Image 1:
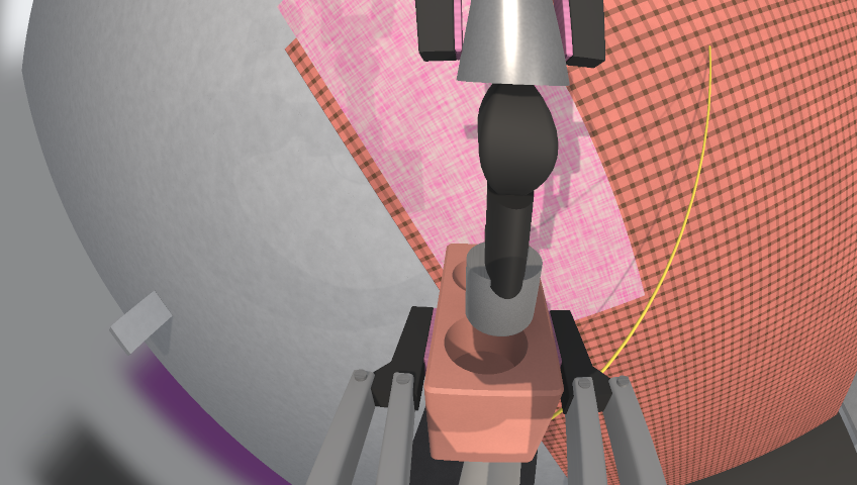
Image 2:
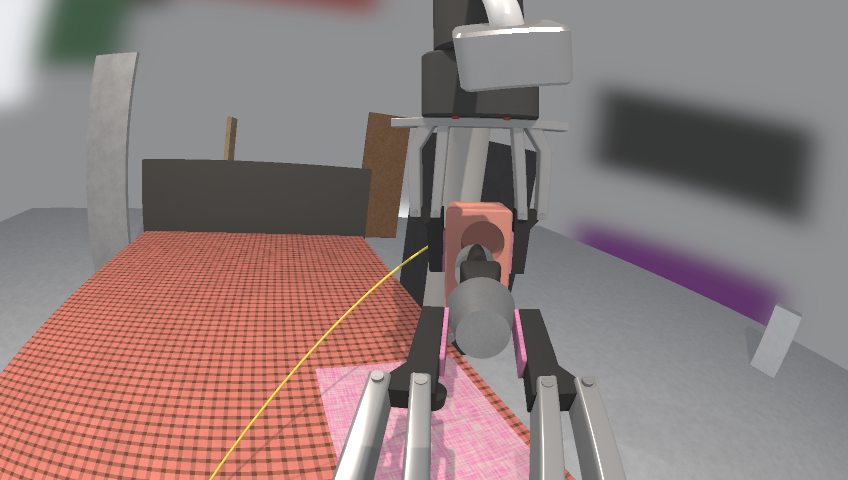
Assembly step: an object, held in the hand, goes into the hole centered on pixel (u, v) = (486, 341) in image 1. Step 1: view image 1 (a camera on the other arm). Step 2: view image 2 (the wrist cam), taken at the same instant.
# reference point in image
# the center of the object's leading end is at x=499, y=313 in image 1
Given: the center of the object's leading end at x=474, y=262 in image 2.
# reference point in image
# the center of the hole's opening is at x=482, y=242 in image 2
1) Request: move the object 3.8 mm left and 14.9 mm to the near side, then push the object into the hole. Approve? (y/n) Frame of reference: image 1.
Yes. It's already straight, so go ahead.
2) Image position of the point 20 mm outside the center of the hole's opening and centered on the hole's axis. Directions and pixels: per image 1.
x=490, y=300
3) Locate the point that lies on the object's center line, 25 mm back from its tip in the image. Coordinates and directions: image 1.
x=504, y=261
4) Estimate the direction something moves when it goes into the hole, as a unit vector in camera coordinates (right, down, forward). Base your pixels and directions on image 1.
[0.04, 0.87, 0.50]
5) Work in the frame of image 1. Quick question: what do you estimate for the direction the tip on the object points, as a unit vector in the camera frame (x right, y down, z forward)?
[0.05, 0.86, 0.51]
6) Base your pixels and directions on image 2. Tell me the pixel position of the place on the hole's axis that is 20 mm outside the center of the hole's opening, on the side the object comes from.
x=484, y=249
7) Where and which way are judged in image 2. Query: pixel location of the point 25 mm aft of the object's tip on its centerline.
x=476, y=272
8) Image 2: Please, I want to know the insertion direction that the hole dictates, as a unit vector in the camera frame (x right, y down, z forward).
[0.12, -0.20, 0.97]
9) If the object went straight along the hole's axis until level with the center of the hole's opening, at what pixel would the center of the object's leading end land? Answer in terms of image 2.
x=474, y=262
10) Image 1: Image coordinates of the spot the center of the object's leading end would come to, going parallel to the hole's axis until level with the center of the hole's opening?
x=498, y=315
